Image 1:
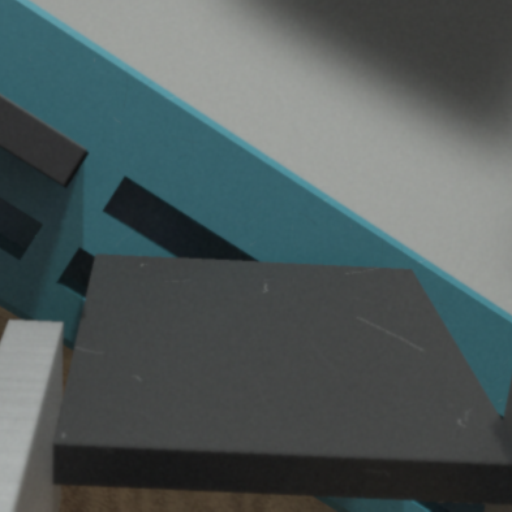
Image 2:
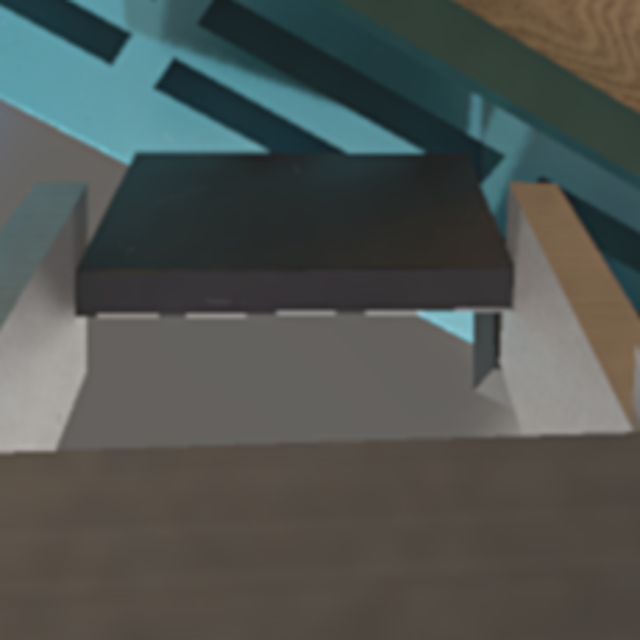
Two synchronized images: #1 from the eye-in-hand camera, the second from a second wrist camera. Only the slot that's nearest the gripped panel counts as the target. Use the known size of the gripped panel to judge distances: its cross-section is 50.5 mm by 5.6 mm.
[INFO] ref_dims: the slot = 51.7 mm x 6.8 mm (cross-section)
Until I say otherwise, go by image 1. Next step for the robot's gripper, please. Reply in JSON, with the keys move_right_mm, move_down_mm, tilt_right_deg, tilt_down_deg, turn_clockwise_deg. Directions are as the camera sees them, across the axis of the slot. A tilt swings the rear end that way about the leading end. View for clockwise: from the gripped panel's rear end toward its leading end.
{"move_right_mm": -0.3, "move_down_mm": 0.5, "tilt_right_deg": 7, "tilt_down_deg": -19, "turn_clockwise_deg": 31}
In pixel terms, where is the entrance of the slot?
[245, 276]
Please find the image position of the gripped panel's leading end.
[252, 276]
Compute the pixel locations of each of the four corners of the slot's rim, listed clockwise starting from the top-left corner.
[124, 175], [383, 340], [362, 375], [102, 211]
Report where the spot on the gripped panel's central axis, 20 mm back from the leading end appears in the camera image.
[264, 341]
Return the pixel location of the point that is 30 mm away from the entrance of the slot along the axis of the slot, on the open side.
[293, 305]
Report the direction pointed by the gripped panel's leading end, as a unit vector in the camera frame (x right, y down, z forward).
[0.00, -0.31, 0.95]
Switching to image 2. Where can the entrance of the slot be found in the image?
[309, 152]
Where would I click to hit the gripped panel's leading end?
[304, 169]
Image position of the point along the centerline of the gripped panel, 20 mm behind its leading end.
[303, 213]
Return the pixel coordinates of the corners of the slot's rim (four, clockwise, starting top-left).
[173, 56], [458, 212], [434, 240], [152, 88]
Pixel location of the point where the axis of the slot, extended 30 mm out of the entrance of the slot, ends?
[281, 283]
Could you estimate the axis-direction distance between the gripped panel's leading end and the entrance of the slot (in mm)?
4
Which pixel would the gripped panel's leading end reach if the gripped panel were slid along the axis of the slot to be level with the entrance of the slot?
[307, 155]
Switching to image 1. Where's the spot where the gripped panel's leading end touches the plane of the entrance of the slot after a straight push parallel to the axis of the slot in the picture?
[247, 273]
